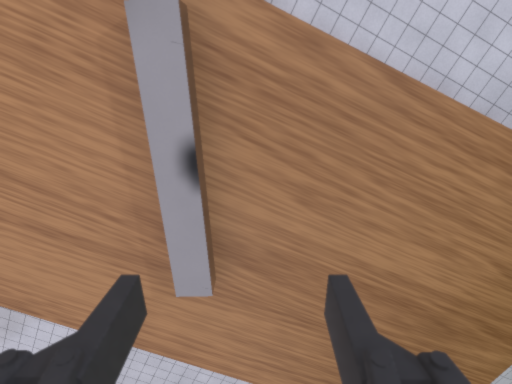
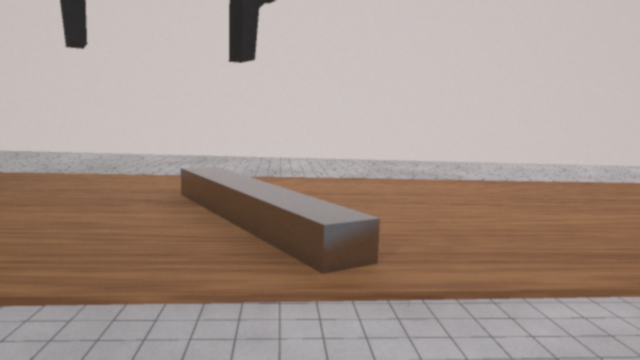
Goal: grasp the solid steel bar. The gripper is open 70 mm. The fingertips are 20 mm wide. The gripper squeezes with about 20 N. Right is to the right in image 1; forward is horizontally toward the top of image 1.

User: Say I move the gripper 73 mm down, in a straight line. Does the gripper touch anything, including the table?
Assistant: Yes

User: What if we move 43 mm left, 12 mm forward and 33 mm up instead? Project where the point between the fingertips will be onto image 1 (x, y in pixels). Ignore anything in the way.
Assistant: [61, 347]

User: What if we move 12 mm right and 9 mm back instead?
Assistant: [264, 313]

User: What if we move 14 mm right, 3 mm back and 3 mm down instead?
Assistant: [271, 295]

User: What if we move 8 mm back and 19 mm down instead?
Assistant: [238, 279]

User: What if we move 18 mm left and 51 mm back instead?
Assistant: [197, 383]

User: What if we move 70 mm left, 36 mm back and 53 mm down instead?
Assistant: [126, 277]
